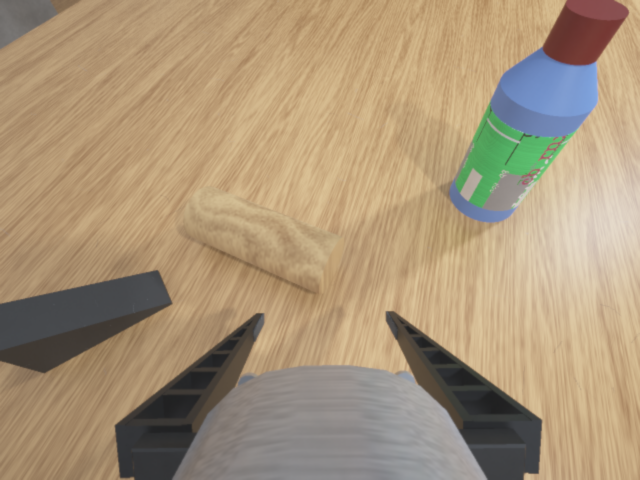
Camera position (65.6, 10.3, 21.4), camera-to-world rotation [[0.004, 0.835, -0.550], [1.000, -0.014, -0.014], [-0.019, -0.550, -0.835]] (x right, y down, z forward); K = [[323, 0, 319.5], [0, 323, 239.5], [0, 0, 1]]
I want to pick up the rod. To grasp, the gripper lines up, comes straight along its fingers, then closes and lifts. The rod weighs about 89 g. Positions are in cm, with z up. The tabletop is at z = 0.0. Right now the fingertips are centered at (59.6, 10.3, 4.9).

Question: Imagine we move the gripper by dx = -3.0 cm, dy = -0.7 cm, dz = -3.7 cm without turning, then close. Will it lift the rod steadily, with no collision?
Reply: No

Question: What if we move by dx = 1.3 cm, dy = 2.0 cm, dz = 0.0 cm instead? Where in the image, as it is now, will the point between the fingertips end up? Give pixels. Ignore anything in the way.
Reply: (364, 340)

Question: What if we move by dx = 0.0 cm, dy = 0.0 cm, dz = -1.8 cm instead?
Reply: (325, 327)
